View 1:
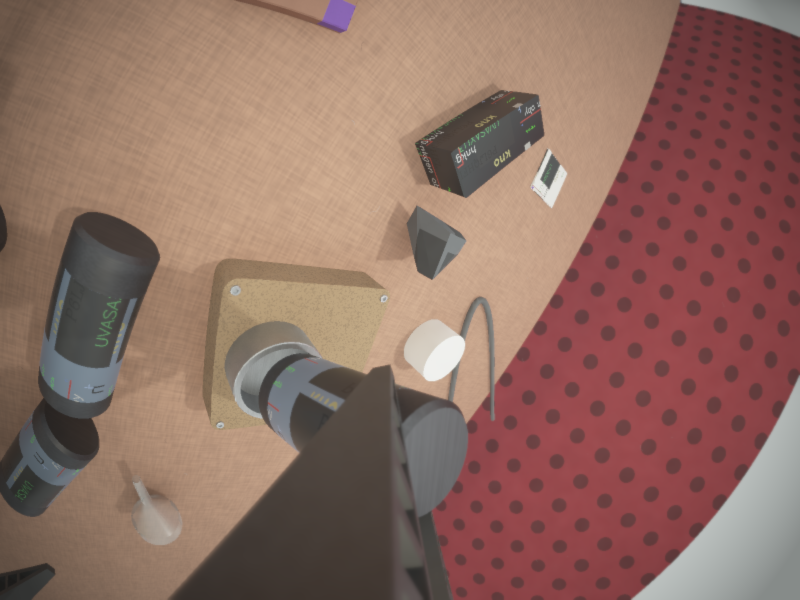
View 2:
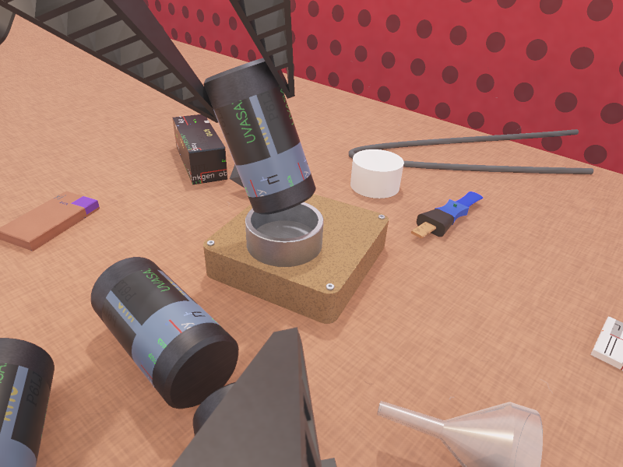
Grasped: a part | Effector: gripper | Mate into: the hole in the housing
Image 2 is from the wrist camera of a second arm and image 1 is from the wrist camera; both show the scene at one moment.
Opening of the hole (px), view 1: (281, 383)
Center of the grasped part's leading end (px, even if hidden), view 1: (296, 394)
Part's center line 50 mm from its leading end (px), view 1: (366, 433)
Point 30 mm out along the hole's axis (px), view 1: (308, 429)
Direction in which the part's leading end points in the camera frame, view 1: [-0.71, -0.06, 0.70]
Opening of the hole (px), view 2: (284, 218)
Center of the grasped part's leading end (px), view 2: (285, 201)
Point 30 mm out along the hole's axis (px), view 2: (284, 174)
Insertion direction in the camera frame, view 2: [-0.03, 0.82, 0.57]
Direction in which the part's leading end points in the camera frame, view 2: [0.32, 0.89, 0.33]
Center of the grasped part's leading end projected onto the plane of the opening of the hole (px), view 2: (285, 215)
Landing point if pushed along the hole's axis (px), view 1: (288, 381)
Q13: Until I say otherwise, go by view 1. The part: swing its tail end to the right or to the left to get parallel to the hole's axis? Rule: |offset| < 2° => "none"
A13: Left
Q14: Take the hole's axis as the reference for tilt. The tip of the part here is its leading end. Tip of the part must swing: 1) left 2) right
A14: 2
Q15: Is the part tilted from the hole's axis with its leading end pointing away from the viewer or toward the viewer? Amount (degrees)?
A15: Away, 20°
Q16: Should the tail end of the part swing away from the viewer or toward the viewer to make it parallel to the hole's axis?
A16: Away
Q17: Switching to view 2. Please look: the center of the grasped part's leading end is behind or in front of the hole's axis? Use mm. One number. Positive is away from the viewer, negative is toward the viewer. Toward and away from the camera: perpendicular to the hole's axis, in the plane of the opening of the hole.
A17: 3.7
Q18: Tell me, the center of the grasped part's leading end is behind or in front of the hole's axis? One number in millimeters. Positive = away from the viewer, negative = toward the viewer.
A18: 3.7
